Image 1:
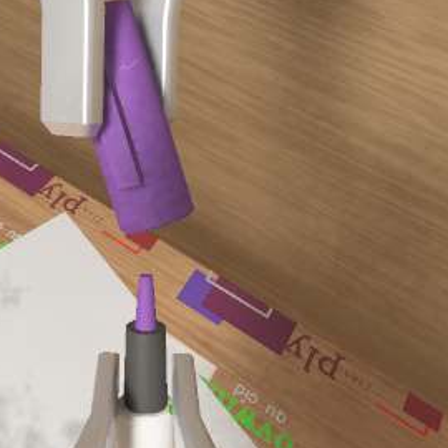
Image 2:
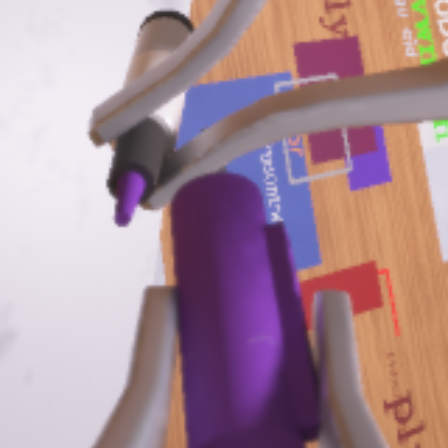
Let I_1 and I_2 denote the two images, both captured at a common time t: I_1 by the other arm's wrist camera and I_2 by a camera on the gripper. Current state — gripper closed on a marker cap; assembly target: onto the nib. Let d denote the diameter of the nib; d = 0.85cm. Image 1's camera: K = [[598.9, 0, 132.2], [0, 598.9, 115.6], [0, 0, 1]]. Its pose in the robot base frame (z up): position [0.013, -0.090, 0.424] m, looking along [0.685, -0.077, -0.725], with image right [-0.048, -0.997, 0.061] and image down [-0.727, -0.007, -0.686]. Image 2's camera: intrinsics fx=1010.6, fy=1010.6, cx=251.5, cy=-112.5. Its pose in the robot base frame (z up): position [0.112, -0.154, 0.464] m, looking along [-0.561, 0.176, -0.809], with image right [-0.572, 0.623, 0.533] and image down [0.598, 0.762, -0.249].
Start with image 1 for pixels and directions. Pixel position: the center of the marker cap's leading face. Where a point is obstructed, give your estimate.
[157, 220]
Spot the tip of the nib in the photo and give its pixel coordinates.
[146, 275]
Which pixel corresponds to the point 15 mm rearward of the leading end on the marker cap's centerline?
[129, 129]
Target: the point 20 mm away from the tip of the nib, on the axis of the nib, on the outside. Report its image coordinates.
[146, 170]
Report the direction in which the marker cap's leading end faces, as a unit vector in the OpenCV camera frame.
[0.29, 0.96, 0.00]
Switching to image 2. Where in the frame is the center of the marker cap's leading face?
[216, 204]
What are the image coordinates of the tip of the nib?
[122, 219]
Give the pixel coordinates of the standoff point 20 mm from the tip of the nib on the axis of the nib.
[101, 307]
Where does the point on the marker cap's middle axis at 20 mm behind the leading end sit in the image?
[233, 339]
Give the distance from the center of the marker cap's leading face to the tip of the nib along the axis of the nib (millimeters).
15 mm
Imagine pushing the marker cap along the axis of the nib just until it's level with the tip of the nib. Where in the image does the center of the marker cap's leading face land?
[221, 149]
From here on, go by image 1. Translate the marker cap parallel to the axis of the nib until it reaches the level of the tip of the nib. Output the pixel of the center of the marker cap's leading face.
[157, 311]
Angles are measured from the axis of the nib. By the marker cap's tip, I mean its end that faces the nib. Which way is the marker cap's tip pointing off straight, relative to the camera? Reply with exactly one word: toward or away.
toward
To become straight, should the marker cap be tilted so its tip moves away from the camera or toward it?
It should be tilted so its tip moves away from the camera.
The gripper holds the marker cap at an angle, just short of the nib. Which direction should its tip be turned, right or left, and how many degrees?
Left, 17.5 degrees
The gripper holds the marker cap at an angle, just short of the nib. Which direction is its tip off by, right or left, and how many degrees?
Right, 17.5 degrees
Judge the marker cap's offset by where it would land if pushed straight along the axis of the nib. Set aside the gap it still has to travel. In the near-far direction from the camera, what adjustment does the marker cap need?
Move it farther from the camera.
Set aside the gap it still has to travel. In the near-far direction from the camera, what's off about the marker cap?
It's too near the camera.
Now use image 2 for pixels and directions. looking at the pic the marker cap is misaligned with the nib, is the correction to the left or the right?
to the left
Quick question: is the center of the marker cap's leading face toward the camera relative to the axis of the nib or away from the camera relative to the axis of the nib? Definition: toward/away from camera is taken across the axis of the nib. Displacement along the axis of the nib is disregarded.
toward
